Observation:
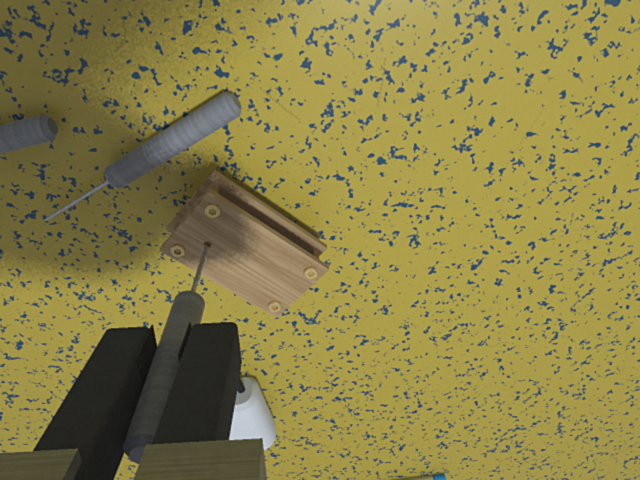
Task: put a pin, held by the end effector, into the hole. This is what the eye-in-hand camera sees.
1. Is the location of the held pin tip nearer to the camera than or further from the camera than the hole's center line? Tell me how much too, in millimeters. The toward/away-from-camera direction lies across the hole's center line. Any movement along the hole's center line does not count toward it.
0.4 mm nearer
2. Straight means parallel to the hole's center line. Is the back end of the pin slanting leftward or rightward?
It slants leftward.
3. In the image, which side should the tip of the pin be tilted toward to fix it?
Left
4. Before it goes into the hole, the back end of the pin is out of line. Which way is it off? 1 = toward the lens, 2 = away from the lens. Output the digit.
1
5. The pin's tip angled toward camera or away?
away
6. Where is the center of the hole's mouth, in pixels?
(207, 244)
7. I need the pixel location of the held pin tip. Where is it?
(207, 244)
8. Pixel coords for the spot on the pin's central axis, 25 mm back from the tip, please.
(197, 278)
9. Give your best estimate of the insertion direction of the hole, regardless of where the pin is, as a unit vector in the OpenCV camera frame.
[-0.04, -0.59, 0.81]
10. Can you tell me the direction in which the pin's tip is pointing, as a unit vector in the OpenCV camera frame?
[-0.03, -0.49, 0.87]
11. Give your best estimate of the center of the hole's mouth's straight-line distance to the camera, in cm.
22.2 cm
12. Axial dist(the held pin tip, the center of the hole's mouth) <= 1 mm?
yes
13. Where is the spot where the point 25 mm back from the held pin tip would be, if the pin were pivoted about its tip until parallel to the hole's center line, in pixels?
(198, 285)
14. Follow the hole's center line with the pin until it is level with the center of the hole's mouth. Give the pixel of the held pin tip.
(207, 243)
